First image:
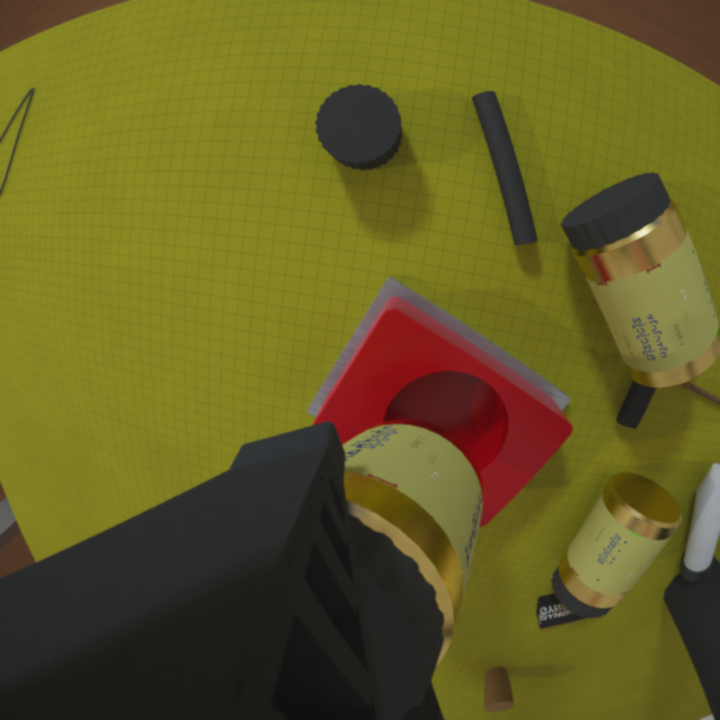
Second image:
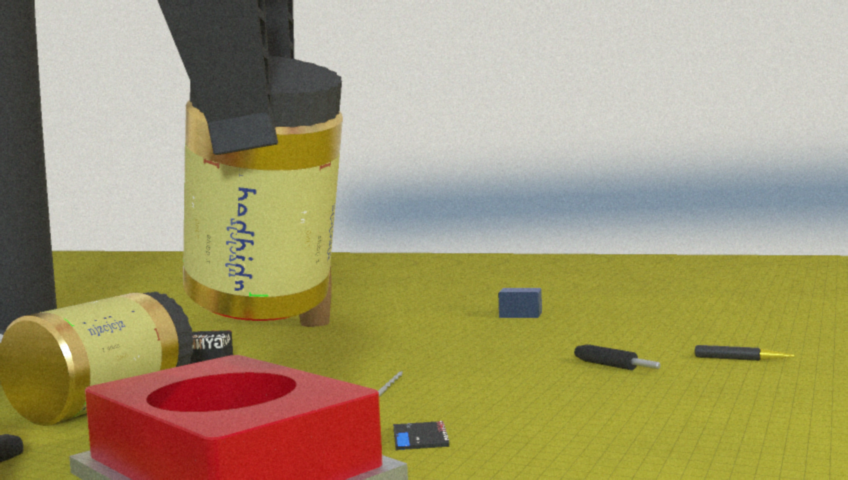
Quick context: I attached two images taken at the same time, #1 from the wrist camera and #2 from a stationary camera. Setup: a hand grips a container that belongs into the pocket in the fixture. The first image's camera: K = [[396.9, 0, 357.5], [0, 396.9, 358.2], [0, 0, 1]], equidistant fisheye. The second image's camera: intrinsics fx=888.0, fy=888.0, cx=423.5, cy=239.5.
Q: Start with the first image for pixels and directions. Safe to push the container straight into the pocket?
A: Not yet. Tilt the container's rear end 12 deg right and 17 deg away from the camera, pivoting on its leading end. Shift the container 17 mm right and 2 mm toward the camera. Then guide it straight in.
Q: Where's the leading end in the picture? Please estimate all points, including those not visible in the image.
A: (409,490)
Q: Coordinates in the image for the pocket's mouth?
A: (446,430)
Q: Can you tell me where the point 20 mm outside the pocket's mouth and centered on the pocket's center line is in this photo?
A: (449,453)
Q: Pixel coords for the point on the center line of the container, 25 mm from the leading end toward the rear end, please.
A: (390,518)
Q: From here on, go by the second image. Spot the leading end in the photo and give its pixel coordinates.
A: (256,288)
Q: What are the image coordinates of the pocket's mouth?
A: (222,390)
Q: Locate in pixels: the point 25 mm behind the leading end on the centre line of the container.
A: (259,231)
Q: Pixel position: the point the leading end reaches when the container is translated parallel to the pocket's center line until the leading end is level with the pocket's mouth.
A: (263,389)
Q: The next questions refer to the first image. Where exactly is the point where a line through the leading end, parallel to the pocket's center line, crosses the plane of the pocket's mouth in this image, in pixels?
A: (410,436)
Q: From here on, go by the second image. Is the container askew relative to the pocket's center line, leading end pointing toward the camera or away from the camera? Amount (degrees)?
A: 20 deg away
